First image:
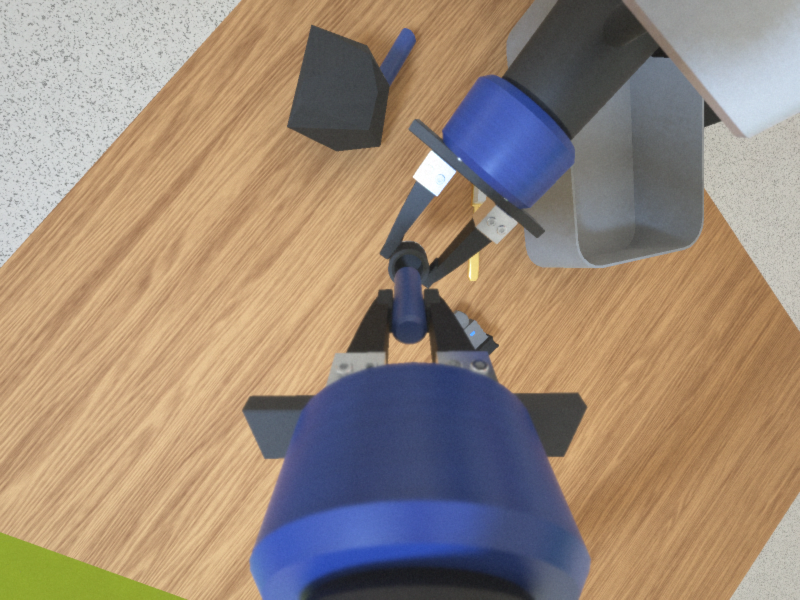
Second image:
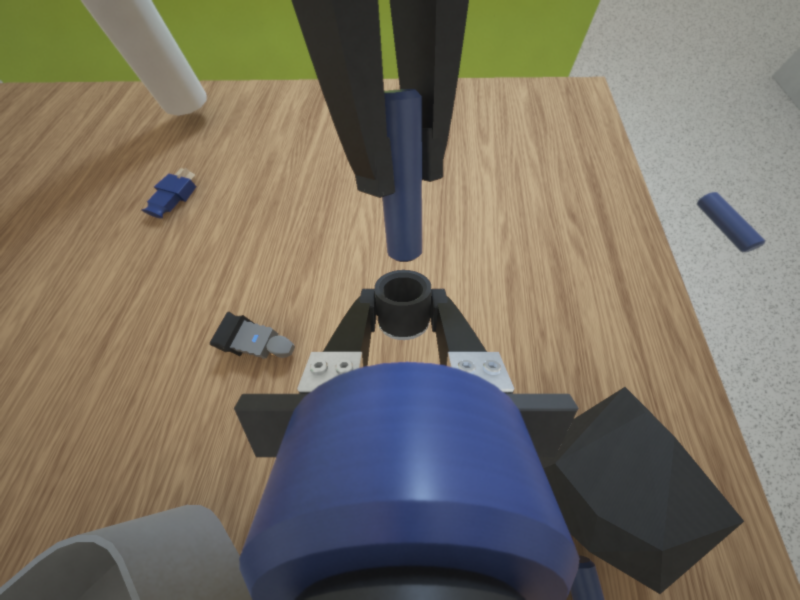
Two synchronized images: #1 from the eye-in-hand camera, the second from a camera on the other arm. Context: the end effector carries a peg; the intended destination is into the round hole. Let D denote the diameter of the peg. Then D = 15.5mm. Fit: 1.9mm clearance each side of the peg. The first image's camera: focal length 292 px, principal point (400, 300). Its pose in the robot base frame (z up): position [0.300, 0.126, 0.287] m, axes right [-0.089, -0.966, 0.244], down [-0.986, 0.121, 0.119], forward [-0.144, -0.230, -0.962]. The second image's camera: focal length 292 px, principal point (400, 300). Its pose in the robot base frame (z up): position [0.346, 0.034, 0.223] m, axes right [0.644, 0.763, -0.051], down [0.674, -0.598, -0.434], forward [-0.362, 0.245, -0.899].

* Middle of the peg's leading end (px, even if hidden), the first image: (407, 277)
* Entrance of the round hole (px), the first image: (408, 269)
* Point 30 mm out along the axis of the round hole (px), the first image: (409, 286)
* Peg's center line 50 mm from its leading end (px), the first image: (409, 321)
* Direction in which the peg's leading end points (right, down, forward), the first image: [0.01, -0.47, 0.88]
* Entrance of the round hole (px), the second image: (402, 286)
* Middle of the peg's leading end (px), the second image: (405, 255)
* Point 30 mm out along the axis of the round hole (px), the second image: (401, 229)
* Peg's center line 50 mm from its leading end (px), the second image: (398, 123)
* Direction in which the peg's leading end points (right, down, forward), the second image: [0.06, 0.78, 0.63]
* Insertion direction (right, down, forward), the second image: [0.03, 0.75, 0.66]
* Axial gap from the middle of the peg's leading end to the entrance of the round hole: 17.5 mm
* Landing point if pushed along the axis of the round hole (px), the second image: (405, 286)
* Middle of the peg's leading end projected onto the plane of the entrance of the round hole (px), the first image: (407, 268)
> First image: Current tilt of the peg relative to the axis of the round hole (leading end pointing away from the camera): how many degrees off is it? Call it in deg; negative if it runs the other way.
-3
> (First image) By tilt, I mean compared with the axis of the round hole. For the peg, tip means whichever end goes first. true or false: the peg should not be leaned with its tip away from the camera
false
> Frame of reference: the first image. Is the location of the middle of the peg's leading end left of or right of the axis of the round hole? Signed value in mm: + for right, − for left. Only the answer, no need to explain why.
-1.0
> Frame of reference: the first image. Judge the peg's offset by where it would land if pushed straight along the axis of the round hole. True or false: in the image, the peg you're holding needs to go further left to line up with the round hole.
False
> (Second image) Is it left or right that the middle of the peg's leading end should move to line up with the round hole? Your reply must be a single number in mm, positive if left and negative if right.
1.3
